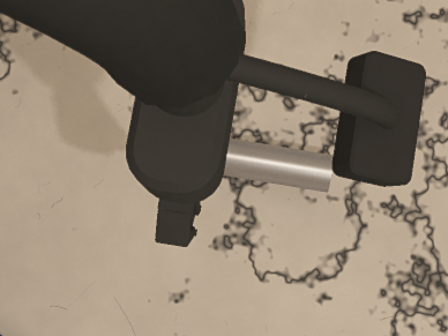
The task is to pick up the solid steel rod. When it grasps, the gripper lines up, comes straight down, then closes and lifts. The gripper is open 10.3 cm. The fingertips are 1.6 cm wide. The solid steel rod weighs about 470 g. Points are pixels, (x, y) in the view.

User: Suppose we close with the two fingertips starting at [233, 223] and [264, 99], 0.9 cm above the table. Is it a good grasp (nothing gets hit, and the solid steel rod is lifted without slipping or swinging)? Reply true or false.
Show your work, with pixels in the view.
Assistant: Way in: clear.
The fingers overlap it by 2.0 cm from their tips.
Width at the pads: 3.0 cm
Once gripped, the pads press on it head-on.
Weight: about 470 g
Center of mass: [275, 164], 2.1 cm horizontally from the middle of where it's gripped
The pads can hold that.
Answer: true
